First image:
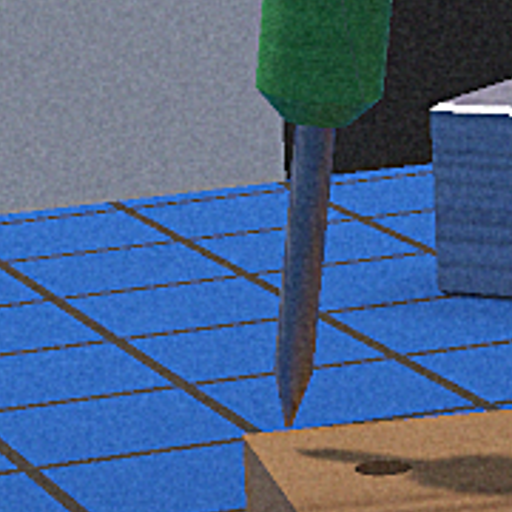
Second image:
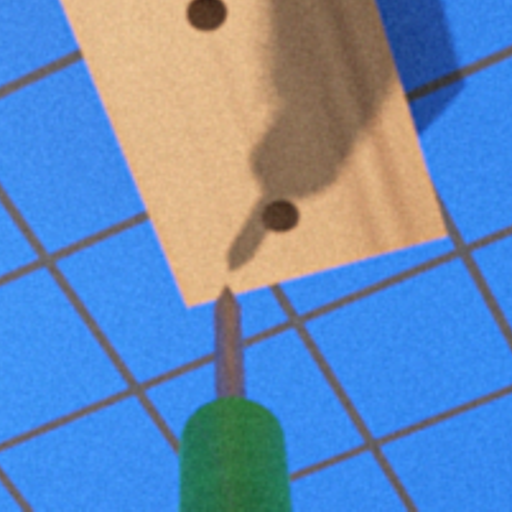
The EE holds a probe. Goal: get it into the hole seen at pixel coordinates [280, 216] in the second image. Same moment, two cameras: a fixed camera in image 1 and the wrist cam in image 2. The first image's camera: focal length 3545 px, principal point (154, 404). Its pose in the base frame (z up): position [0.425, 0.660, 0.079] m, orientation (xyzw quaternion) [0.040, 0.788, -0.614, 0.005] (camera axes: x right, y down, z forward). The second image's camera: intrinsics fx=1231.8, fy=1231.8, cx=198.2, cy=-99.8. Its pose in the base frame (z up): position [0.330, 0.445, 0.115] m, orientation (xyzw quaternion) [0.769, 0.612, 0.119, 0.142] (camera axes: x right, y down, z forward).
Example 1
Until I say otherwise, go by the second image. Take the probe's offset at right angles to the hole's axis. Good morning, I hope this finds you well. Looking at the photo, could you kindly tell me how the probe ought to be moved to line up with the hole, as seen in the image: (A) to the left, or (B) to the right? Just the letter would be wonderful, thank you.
B
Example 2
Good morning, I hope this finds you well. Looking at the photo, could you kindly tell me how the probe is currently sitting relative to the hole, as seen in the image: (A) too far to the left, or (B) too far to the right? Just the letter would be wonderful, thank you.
A
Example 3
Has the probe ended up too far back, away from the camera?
Yes
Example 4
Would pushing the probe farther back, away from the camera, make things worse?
Yes
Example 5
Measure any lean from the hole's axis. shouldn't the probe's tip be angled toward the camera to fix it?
yes
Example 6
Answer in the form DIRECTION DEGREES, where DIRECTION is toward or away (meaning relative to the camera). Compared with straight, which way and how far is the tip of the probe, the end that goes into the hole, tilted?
away 8
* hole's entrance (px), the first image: (383, 468)
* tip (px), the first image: (288, 427)
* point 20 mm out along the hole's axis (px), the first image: (370, 166)
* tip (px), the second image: (226, 285)
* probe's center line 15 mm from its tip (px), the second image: (230, 381)
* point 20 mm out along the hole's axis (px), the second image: (298, 366)
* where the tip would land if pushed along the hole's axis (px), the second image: (225, 276)
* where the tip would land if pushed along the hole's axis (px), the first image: (289, 448)
